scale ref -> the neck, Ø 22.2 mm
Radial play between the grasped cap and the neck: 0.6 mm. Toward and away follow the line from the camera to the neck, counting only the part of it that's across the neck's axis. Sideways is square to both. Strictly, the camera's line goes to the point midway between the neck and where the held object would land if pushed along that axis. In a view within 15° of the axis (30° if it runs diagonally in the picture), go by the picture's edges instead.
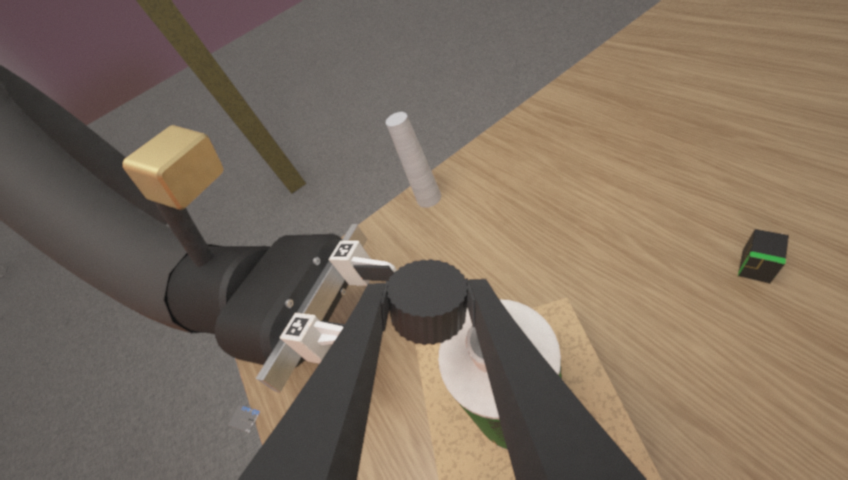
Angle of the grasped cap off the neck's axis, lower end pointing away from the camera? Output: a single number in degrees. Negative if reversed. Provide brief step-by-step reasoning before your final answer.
Lower end at (428, 313)
10 mm back along its center line: (427, 294)
If it were straight, that would be at (419, 300)
The difference has a component of 2.8 px away from the camera
At about 2.41 px/mm, that's 2.8 / 2.41 = 1.2 mm
Its rear end leans asin(1.2 / 10) = 7° that way, so its lower end points towards the camera
So: -7

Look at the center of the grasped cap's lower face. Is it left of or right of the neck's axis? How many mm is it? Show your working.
Lower end at (428, 313), neck at (491, 339)
Gap along the axis ≈ 32.3 mm
Pushed straight on, it lands at (450, 348)
Its miss has a component of 40.6 px left
Scale that way ≈ 2.36 px/mm
Offset = 40.6 / 2.36 = 17.2 mm
So: Left, 17.2 mm

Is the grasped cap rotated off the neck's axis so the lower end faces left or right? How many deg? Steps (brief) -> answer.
Lower end at (428, 313)
10 mm back along its center line: (427, 294)
If it were straight, that would be at (419, 300)
The difference has a component of 9.2 px right
At about 2.9 px/mm, that's 9.2 / 2.9 = 3.2 mm
Its rear end leans asin(3.2 / 10) = 19° that way, so its lower end points left
So: Left, 19 degrees

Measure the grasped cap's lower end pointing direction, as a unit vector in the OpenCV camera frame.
[0.04, 0.79, 0.61]

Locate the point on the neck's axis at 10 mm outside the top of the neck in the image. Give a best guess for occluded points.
(487, 329)

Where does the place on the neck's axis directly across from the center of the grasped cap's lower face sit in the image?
(476, 302)
